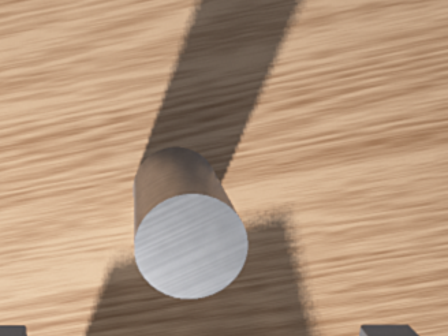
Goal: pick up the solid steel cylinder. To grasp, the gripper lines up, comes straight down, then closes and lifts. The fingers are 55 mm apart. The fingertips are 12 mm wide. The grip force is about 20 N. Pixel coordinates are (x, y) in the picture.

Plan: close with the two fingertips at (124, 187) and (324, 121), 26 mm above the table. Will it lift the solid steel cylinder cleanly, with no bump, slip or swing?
No.
